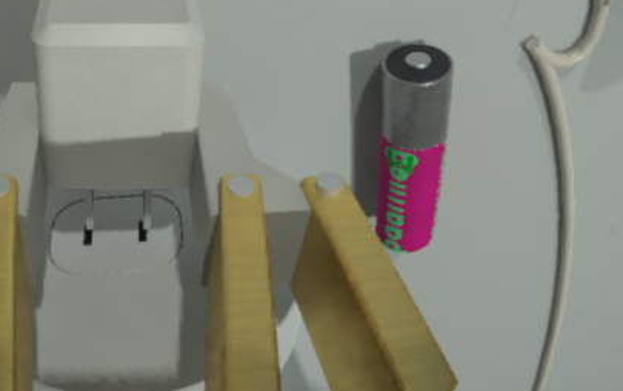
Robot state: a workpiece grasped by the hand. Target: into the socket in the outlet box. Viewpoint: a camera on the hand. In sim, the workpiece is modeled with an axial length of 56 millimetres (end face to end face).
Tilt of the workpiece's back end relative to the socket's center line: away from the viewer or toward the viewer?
toward
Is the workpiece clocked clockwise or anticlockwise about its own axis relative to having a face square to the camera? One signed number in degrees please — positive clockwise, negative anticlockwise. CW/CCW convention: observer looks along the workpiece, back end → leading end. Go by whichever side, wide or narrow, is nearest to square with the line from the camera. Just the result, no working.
0
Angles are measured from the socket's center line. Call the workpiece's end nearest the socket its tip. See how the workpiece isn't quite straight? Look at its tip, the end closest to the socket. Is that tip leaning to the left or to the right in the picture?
Left
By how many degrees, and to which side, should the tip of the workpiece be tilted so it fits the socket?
7° to the right
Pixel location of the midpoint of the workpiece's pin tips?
(118, 220)
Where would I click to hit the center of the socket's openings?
(115, 232)
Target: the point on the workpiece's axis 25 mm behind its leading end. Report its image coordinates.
(118, 135)
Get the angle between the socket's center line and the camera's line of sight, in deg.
43
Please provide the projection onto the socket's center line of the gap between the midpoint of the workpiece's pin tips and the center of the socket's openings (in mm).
4.2
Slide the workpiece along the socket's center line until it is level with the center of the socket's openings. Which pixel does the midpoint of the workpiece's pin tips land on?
(120, 232)
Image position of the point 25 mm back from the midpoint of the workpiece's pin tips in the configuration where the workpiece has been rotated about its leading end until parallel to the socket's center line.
(103, 135)
